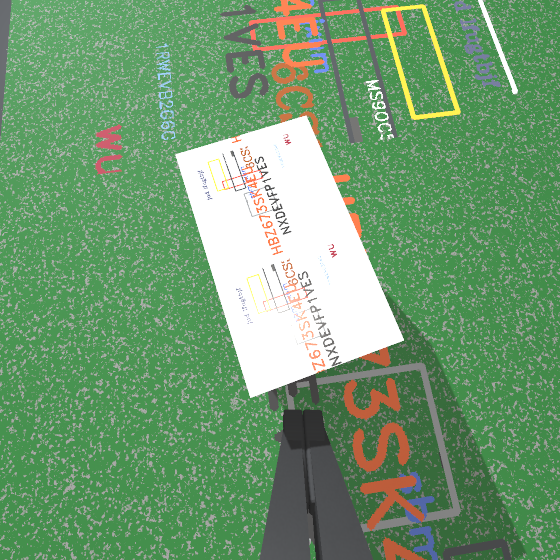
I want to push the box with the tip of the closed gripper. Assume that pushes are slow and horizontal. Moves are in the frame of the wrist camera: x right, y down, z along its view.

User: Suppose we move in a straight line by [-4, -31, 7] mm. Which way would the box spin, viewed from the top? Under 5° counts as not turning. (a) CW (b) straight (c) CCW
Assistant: b
